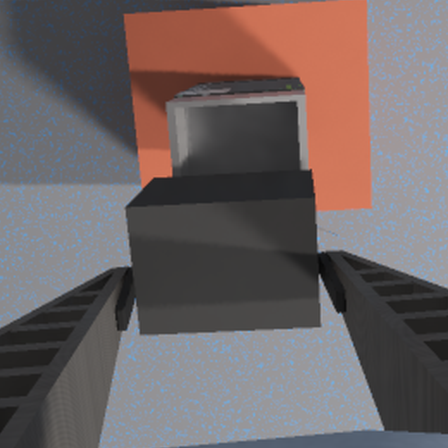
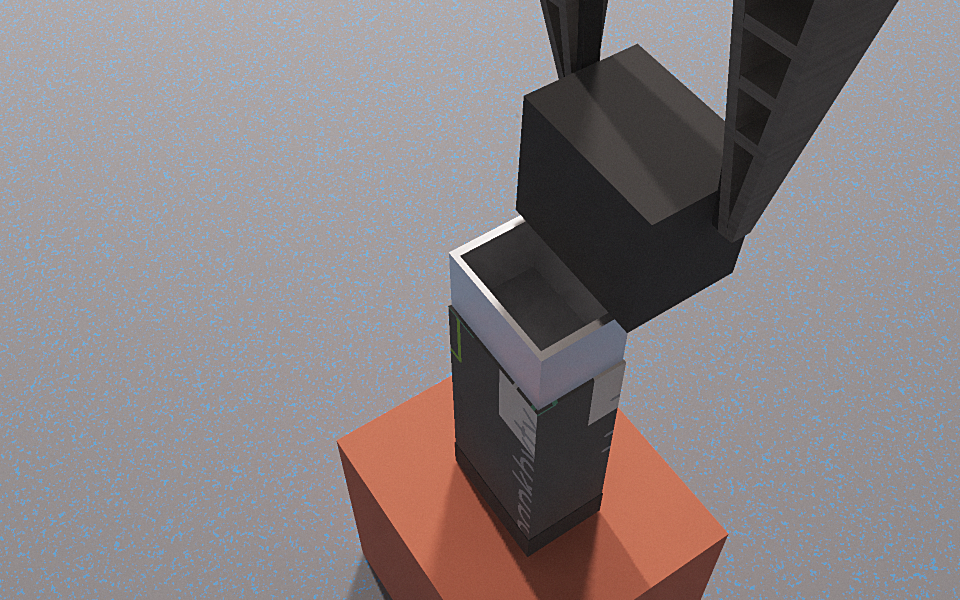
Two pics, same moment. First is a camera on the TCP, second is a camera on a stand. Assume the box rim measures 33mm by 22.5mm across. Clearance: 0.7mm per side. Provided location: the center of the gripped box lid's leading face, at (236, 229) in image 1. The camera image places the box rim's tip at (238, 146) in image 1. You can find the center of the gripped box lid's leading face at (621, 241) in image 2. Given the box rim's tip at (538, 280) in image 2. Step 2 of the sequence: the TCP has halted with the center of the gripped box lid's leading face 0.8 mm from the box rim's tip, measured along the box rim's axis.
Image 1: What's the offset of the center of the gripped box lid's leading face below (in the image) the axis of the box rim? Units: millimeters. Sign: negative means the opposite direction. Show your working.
Leading end at (236, 229), box rim at (238, 146)
Gap along the axis ≈ 0.8 mm
Pushed straight on, it lands at (236, 228)
Its miss has a component of 81.9 px toward the bottom of the picture
Scale that way ≈ 4.07 px/mm
Offset = 81.9 / 4.07 = 20.1 mm
Final answer: 20.1
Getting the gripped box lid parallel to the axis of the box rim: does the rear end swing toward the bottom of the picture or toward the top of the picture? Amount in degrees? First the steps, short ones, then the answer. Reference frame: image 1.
Leading end at (236, 229)
30 mm back along its center line: (226, 264)
If it were straight, that would be at (229, 261)
The difference has a component of 2.8 px toward the bottom of the picture
At about 4.62 px/mm, that's 2.8 / 4.62 = 0.6 mm
Its rear end leans asin(0.6 / 30) = 1° that way, so its leading end points toward the top of the picture
Final answer: Up, 1 deg
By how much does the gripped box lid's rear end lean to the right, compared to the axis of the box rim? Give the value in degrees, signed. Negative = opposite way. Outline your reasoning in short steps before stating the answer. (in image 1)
Leading end at (236, 229)
30 mm back along its center line: (226, 264)
If it were straight, that would be at (229, 261)
The difference has a component of 2.8 px to the left
At about 4.79 px/mm, that's 2.8 / 4.79 = 0.6 mm
Its rear end leans asin(0.6 / 30) = 1° that way, so its leading end points to the right
Final answer: -1
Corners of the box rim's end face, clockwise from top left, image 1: (165, 102), (305, 94), (309, 188), (174, 196)
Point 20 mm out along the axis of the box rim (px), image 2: (542, 215)
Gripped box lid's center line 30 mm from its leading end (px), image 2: (642, 139)
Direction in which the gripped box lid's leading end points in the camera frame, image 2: [-0.02, 0.60, 0.80]
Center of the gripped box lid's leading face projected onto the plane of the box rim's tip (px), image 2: (621, 243)
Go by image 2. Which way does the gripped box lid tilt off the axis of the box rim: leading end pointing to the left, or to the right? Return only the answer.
Left
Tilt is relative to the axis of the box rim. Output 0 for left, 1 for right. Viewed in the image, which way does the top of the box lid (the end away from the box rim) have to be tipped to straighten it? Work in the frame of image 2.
0
